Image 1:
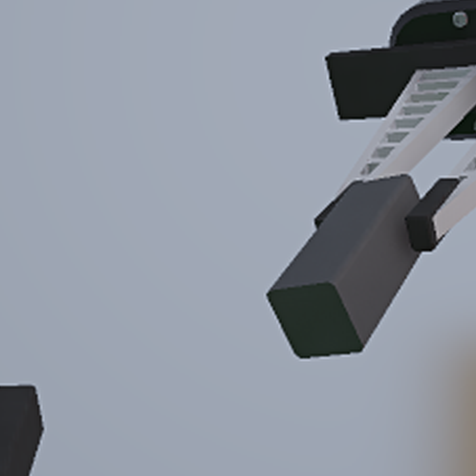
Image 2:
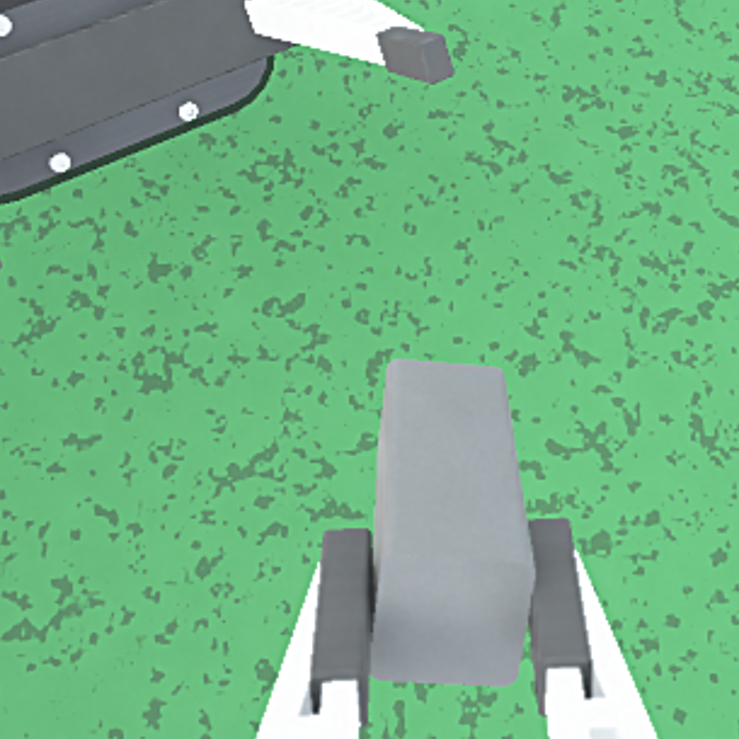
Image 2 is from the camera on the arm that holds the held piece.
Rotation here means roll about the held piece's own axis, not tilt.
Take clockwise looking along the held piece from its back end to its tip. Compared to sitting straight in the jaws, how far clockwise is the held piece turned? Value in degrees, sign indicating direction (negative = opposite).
8
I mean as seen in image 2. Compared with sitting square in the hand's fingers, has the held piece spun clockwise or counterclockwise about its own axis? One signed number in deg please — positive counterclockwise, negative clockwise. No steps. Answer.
-8
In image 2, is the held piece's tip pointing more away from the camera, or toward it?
Away
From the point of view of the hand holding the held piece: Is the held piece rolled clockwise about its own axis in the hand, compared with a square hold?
Yes
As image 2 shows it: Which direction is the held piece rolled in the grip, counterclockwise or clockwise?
Clockwise
